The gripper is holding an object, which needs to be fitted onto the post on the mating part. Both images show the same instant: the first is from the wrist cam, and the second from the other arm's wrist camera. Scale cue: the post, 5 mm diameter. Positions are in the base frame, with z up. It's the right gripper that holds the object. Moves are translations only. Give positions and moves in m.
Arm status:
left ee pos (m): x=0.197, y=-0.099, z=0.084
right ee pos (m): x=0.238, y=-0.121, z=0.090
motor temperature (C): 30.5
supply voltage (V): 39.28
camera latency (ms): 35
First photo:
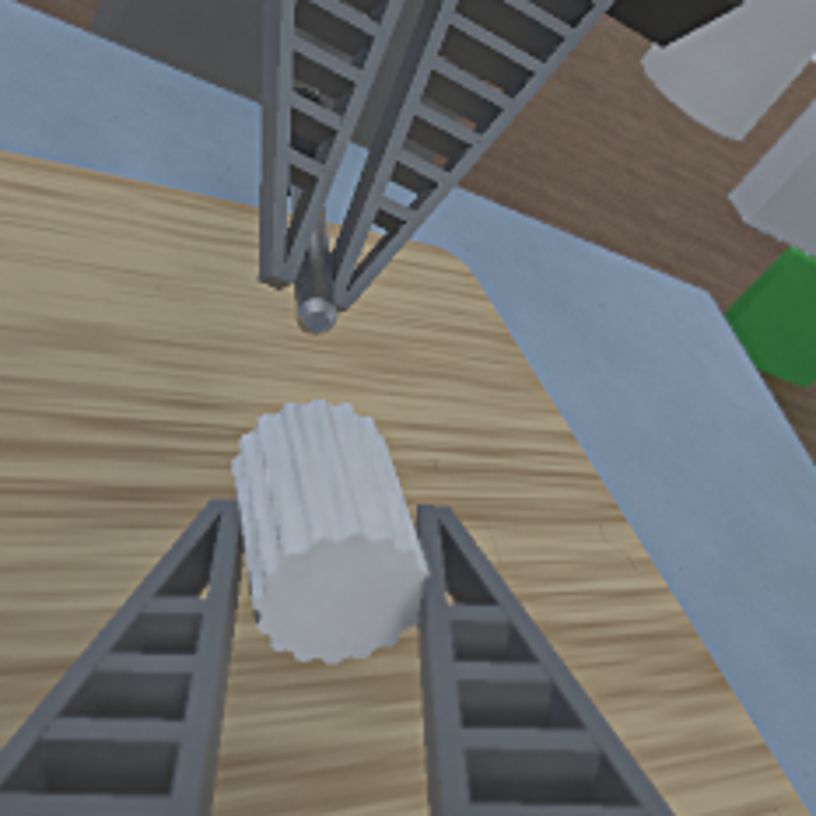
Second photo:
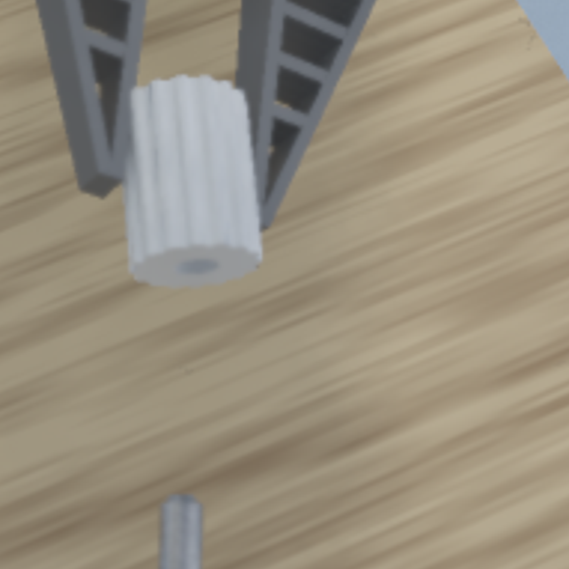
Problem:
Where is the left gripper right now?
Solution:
x=0.197, y=-0.099, z=0.084
